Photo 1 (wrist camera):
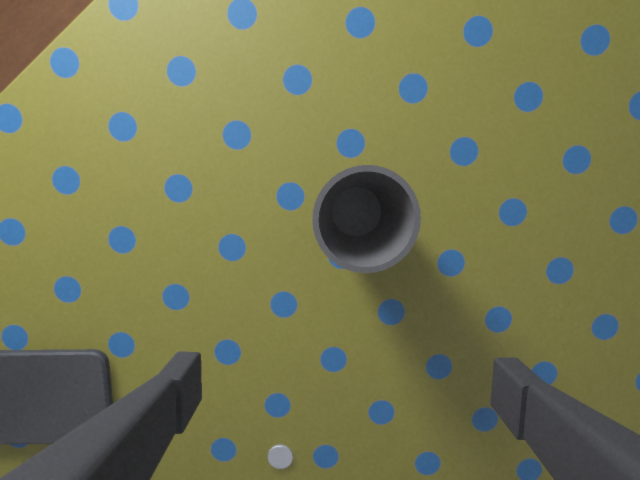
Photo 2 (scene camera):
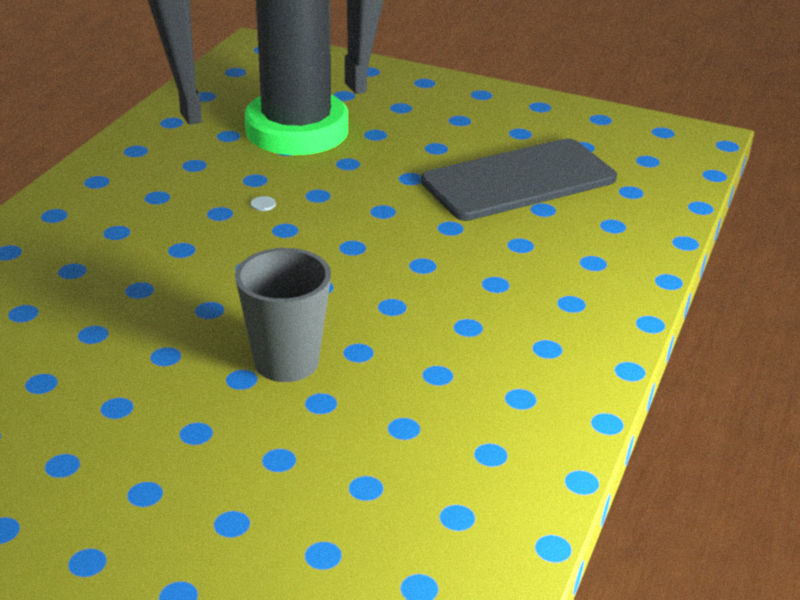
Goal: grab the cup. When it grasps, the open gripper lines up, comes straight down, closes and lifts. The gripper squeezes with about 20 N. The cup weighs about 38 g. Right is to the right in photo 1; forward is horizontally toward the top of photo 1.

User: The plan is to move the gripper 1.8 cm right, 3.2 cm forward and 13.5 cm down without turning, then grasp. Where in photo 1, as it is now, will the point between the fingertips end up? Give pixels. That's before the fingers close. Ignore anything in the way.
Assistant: [361, 236]

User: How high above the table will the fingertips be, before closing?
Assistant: 3.1 cm

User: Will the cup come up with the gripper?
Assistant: Yes
